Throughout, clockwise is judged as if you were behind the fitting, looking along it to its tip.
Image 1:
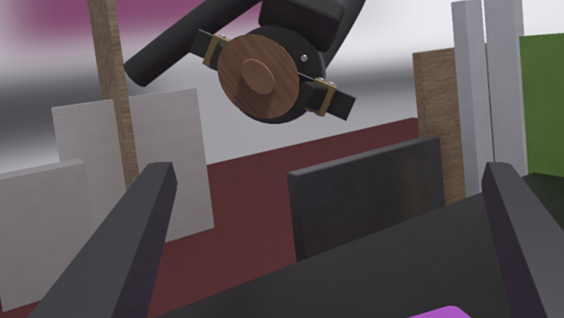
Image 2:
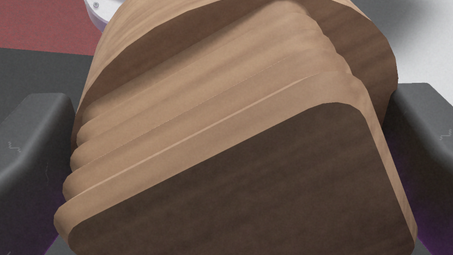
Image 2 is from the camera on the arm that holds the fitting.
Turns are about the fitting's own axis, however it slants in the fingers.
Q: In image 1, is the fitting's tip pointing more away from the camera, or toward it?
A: Toward
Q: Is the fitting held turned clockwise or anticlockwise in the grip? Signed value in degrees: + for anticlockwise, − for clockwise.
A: 27
